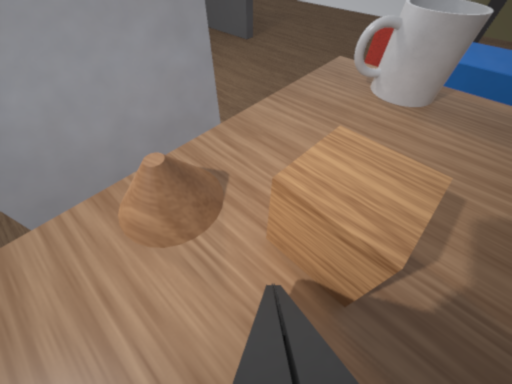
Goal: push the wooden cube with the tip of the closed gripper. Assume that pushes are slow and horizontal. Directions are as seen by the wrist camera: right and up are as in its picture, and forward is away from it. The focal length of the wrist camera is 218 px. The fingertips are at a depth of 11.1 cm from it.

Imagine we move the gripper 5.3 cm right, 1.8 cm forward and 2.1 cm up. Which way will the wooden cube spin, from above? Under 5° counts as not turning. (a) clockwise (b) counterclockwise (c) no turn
b

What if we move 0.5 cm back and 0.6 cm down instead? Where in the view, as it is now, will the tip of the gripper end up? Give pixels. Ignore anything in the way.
(273, 317)
